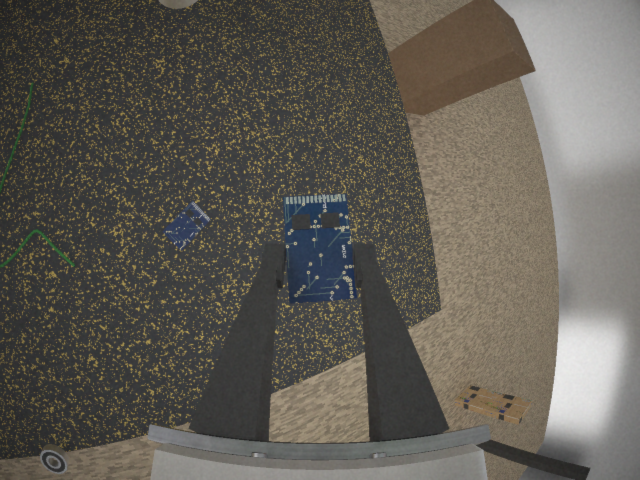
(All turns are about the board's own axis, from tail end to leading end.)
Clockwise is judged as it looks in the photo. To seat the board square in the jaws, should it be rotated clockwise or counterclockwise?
counterclockwise
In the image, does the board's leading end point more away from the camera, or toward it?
away
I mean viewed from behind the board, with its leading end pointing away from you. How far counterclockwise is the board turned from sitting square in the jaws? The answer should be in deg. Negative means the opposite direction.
-4
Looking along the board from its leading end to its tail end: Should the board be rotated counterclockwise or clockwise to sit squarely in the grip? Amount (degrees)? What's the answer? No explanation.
clockwise, 4°
